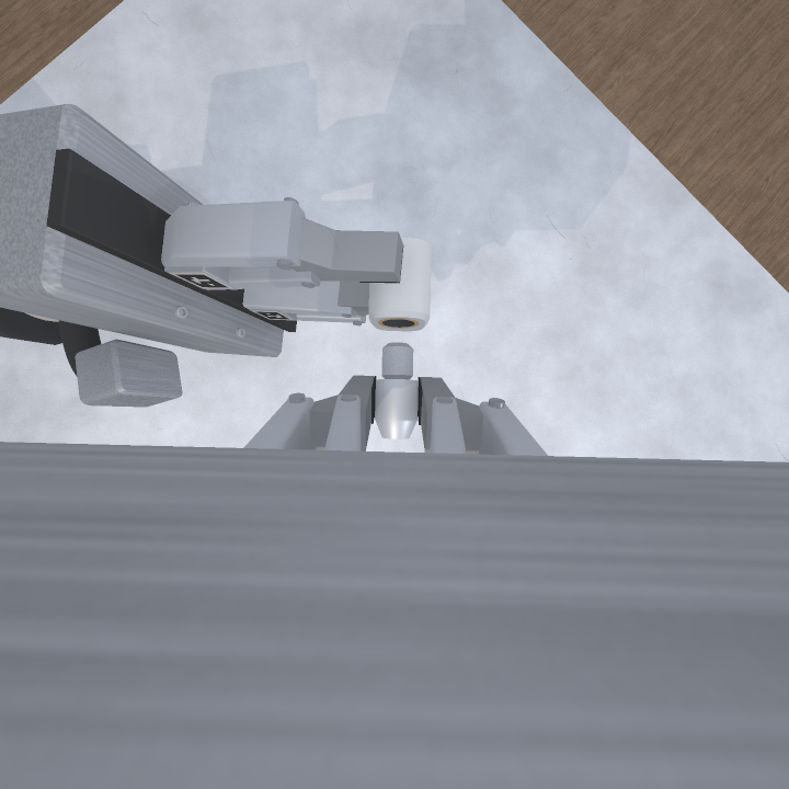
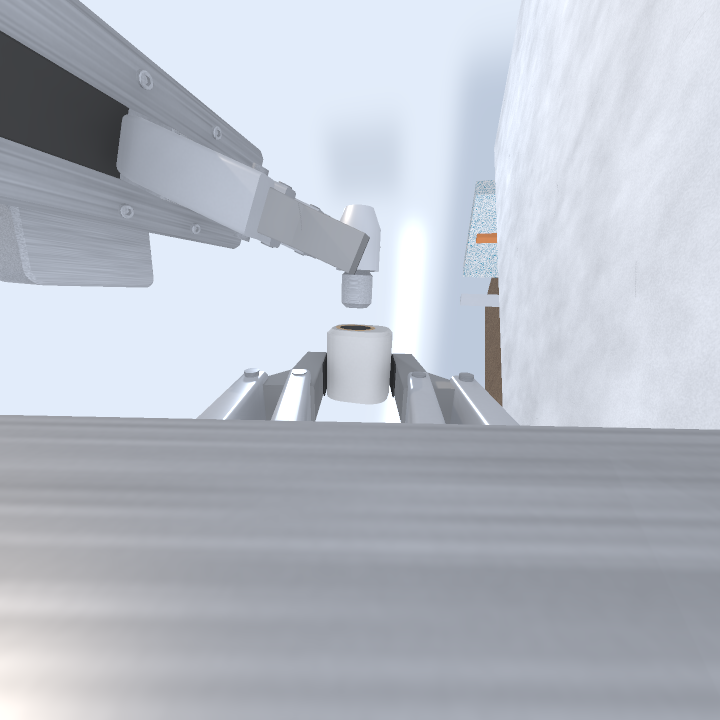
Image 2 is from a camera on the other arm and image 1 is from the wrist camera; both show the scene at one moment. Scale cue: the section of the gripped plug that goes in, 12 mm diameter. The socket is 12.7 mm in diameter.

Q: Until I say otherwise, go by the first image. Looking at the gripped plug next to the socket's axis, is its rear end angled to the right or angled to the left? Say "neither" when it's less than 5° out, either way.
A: neither

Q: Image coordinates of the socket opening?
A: (398, 323)

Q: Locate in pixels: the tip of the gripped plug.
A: (398, 344)

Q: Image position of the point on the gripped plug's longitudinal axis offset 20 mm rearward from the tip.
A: (396, 396)

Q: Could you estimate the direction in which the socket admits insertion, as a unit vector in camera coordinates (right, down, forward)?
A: [0.02, -1.00, 0.02]

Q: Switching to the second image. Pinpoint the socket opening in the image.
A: (355, 327)

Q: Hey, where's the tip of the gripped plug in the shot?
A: (356, 307)

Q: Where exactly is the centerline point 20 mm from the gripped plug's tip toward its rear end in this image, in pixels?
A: (358, 254)

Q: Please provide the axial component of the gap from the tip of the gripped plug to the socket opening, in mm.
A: 8.1

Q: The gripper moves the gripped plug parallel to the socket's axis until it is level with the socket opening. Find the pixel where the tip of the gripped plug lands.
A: (355, 327)

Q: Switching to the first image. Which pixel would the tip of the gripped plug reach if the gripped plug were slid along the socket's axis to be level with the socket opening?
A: (398, 323)
